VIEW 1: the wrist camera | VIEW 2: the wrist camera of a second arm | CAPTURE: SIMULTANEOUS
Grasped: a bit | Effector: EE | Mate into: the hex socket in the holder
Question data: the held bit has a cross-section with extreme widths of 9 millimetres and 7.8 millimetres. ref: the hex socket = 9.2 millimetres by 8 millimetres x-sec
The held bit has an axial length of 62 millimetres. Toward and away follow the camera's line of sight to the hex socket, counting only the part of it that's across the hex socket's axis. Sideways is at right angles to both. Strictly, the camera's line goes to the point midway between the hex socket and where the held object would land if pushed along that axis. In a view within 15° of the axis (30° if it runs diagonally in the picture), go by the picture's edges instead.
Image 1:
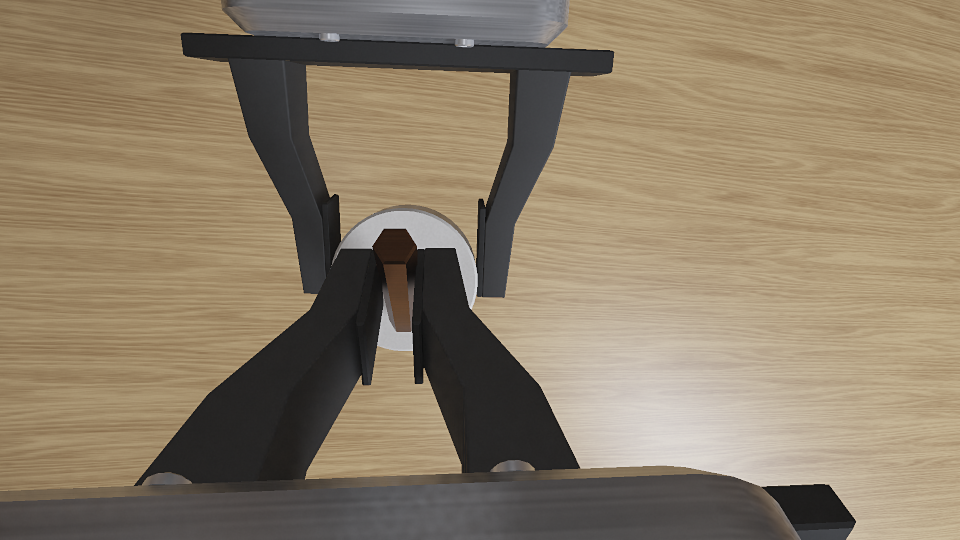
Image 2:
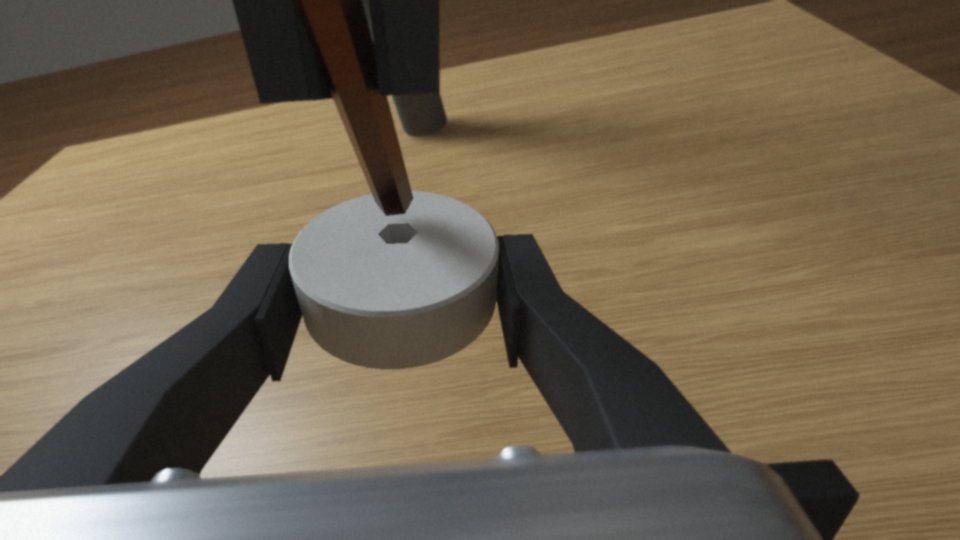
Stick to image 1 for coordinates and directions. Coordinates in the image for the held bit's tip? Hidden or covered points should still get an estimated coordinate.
(403, 320)
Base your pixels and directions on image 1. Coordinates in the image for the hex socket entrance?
(402, 292)
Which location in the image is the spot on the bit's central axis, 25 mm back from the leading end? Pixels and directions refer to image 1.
(401, 297)
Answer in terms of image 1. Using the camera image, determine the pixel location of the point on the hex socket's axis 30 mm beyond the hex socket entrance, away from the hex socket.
(390, 319)
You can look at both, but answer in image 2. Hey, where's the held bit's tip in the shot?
(394, 201)
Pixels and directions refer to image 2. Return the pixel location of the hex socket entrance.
(397, 233)
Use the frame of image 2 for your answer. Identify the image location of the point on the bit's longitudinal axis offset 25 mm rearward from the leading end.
(374, 140)
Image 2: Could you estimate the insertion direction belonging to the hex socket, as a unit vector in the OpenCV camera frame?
[-0.01, 0.78, 0.63]
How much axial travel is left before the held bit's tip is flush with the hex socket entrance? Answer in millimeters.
3.7 mm
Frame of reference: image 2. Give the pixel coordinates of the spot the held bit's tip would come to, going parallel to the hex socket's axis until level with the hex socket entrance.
(396, 214)
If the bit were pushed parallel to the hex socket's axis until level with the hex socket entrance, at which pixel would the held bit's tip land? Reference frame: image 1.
(405, 316)
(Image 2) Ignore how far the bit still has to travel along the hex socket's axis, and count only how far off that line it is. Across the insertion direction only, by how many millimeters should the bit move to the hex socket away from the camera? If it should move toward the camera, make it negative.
-7.9 mm
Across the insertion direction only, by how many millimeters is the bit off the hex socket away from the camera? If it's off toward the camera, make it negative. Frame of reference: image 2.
+7.9 mm
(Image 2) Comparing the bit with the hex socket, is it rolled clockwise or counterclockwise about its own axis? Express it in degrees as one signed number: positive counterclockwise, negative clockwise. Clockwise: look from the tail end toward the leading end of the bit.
+2
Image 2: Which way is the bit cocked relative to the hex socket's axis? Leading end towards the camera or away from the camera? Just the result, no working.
away
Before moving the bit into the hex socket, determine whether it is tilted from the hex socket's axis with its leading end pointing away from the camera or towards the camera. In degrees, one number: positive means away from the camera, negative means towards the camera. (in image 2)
+30
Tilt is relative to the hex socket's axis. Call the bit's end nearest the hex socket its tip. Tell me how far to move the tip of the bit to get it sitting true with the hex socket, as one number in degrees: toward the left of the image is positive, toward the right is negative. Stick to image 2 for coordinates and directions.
6°
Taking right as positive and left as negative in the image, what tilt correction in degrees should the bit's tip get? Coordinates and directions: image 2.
-6°
